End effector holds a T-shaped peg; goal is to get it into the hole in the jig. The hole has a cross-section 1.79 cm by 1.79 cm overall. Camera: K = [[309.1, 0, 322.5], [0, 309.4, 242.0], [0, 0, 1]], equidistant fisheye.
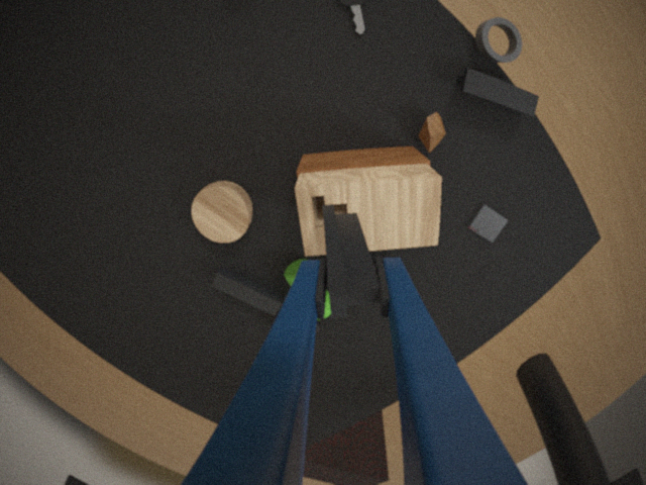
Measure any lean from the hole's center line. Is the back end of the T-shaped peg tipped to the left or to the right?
right

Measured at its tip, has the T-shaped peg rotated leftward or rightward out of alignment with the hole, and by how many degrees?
Leftward, 3°

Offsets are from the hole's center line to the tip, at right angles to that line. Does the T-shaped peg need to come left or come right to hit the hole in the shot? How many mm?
Left, 5.0 mm

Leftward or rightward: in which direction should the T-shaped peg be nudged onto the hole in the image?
Leftward

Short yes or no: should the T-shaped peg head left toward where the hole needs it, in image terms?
Yes

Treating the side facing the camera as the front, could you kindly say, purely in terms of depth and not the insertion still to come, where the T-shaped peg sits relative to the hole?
Behind it

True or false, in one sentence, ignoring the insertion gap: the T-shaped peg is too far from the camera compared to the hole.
True, it is too far from the camera.
